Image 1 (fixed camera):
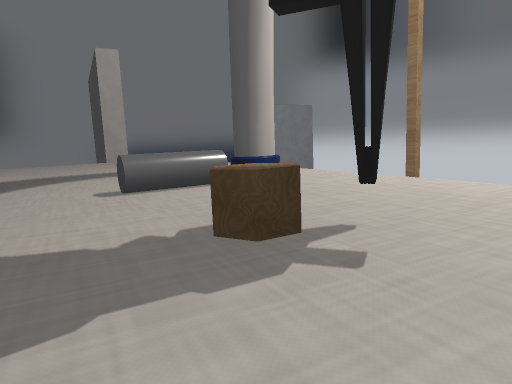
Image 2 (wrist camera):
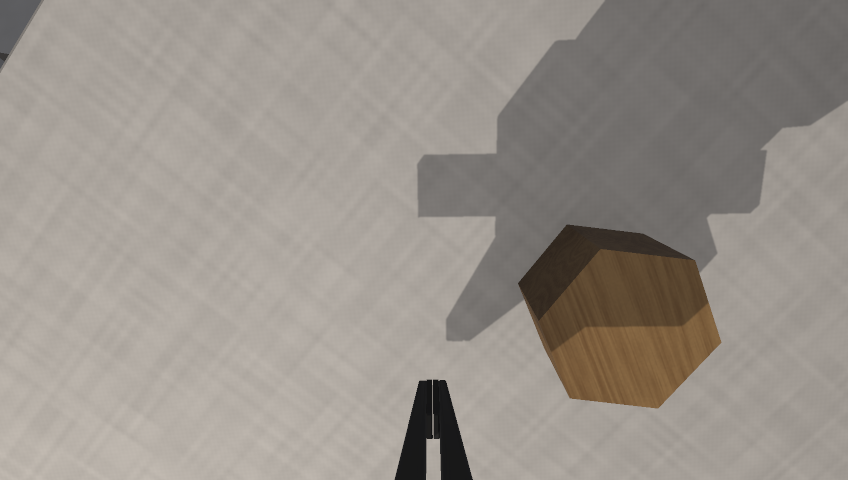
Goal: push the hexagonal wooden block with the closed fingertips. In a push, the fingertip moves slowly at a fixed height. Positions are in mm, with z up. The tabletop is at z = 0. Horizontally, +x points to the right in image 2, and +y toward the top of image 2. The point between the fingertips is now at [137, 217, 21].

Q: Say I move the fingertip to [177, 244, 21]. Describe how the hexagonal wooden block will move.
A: It slides, and turns clockwise by about 20° (seen from above).
